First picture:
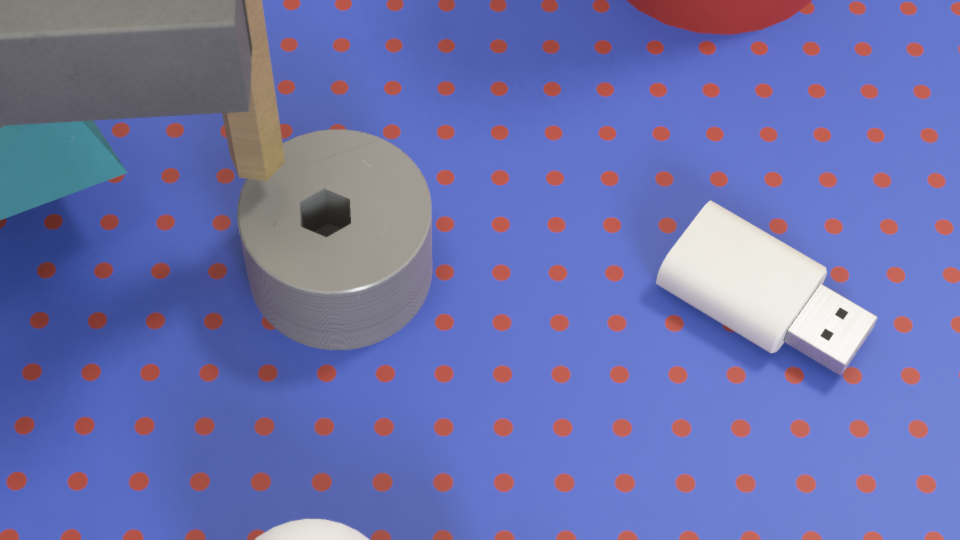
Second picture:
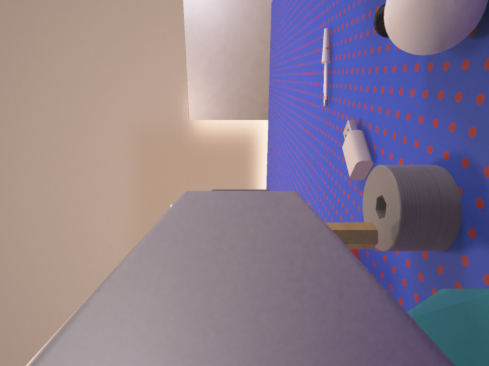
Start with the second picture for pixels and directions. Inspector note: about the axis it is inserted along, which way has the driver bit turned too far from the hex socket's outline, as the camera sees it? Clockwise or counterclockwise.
counterclockwise
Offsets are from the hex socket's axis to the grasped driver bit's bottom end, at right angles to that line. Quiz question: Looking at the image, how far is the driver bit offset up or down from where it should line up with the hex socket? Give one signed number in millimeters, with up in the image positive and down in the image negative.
-10.7 mm
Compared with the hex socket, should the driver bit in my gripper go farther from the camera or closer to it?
It should go farther from the camera.
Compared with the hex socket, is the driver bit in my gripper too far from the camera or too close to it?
It's too close to the camera.
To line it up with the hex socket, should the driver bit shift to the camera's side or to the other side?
the other side
